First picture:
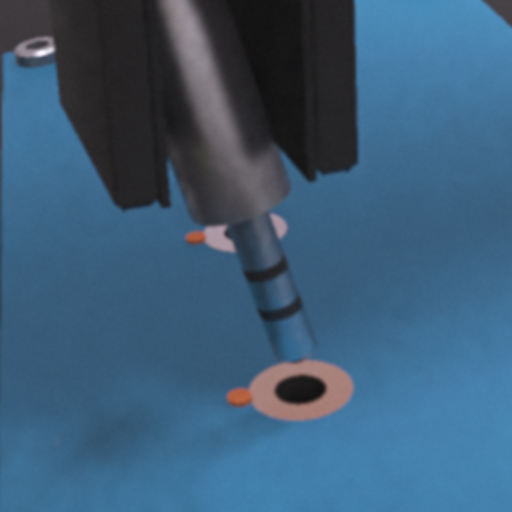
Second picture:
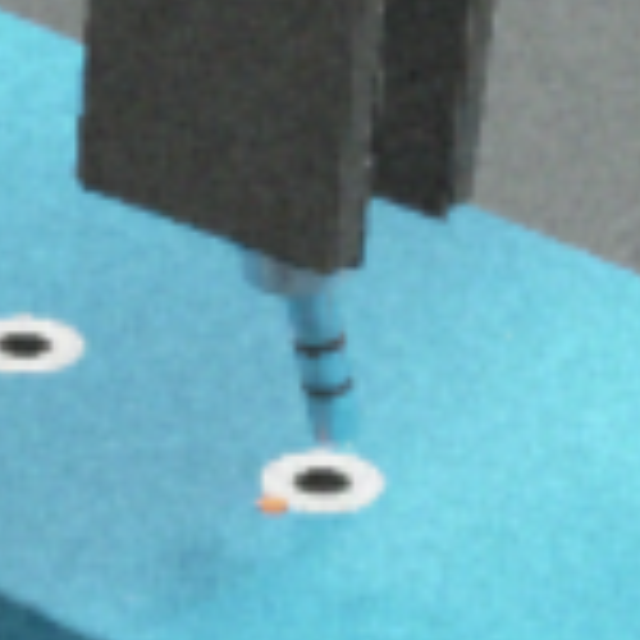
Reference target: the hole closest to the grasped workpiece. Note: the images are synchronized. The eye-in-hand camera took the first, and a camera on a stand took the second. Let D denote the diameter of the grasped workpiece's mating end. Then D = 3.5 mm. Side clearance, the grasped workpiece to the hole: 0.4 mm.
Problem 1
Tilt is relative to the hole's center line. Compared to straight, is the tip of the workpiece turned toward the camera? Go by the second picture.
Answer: No
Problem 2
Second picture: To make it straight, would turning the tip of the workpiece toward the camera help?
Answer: Yes
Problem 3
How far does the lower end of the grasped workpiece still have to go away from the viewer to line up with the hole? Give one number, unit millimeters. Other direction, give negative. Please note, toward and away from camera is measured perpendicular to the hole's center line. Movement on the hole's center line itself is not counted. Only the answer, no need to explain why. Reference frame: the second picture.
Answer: 0.9
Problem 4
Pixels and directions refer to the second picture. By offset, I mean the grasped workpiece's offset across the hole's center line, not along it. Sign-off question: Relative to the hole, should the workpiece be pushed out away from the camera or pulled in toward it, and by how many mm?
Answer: Out away from the camera, 0.9 mm
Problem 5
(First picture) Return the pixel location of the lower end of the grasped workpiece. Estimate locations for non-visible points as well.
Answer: (297, 354)
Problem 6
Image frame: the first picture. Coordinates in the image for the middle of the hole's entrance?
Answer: (300, 389)
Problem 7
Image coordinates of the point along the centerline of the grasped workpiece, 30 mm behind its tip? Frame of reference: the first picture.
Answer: (170, 10)
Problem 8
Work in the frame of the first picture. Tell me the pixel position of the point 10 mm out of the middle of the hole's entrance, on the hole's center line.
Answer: (284, 281)
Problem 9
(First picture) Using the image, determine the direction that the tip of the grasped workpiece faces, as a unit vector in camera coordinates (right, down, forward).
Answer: [0.36, 0.90, 0.23]
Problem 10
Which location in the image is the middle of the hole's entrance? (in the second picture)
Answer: (322, 482)
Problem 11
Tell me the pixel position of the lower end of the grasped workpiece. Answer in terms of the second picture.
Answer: (338, 436)
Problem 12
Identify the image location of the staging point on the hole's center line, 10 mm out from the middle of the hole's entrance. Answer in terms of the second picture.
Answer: (323, 354)
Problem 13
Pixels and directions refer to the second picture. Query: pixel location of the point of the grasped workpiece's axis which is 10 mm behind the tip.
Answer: (313, 314)
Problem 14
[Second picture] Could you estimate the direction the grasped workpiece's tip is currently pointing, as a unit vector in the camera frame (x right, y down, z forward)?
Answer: [0.06, 0.76, 0.64]
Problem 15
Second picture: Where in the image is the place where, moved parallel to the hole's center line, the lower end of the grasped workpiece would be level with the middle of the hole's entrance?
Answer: (337, 489)
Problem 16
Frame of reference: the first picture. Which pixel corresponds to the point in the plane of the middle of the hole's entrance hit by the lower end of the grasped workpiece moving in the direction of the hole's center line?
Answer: (304, 399)
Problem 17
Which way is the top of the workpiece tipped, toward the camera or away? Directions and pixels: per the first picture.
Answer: away
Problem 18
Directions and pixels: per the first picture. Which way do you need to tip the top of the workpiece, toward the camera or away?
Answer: toward
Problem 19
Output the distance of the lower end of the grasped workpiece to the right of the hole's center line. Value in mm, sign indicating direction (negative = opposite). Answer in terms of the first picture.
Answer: 0.2
